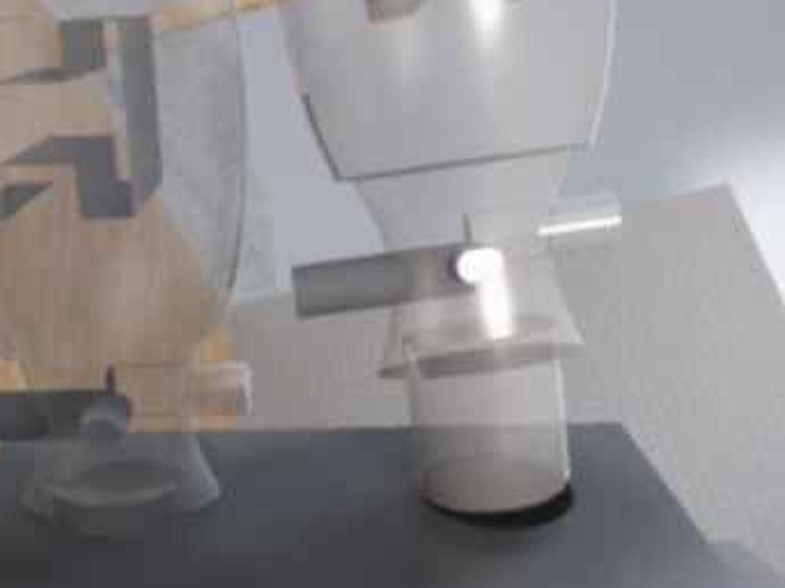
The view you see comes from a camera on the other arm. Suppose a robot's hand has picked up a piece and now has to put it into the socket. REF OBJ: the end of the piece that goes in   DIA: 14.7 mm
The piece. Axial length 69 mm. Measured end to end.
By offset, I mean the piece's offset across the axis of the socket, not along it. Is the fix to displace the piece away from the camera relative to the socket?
Yes
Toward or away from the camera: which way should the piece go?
Away from the camera
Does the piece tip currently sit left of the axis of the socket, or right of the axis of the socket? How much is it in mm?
0.2 mm left
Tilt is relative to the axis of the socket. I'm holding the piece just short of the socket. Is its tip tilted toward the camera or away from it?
Toward the camera.
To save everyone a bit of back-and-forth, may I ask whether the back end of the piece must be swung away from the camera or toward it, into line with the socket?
Toward
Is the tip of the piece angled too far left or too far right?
Too far right
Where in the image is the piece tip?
(493, 484)
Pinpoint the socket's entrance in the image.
(495, 488)
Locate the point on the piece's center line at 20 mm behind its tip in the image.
(473, 286)
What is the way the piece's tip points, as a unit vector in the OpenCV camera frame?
[0.14, 0.96, 0.24]
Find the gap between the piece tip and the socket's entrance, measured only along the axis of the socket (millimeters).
1.6
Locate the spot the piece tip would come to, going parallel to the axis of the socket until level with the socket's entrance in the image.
(492, 497)
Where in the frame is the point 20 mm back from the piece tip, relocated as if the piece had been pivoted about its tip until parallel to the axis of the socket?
(506, 292)
